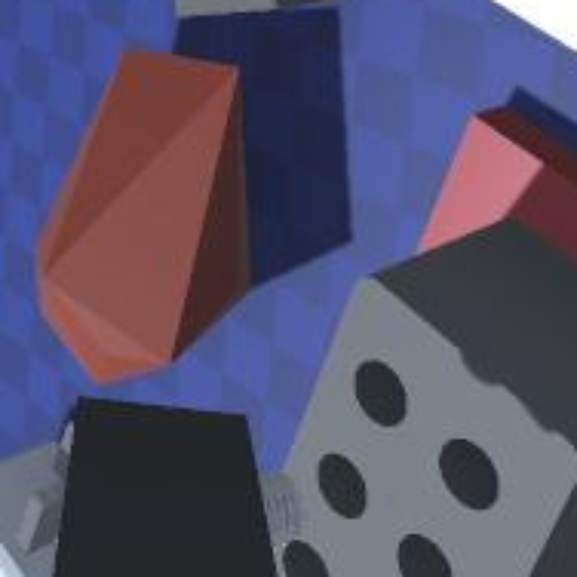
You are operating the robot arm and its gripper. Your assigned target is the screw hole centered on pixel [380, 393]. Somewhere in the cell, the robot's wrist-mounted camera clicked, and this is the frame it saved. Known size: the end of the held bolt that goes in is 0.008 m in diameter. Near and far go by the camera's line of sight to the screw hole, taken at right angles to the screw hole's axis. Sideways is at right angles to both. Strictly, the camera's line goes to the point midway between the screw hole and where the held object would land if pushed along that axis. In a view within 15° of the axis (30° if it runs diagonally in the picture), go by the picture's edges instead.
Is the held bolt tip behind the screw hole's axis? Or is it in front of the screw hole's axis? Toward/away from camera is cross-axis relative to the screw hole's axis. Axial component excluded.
In front

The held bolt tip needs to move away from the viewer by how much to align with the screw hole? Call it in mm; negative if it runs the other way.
5

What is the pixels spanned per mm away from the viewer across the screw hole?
5.2

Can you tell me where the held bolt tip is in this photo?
(283, 505)

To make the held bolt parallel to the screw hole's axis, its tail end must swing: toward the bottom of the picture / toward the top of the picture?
Down

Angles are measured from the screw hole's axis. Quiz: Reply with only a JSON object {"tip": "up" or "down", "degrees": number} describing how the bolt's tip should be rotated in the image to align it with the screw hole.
{"tip": "up", "degrees": 9.5}

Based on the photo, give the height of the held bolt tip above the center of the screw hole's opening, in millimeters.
29 mm

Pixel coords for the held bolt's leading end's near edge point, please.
(303, 495)

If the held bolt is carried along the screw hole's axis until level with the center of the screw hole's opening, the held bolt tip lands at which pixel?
(428, 422)
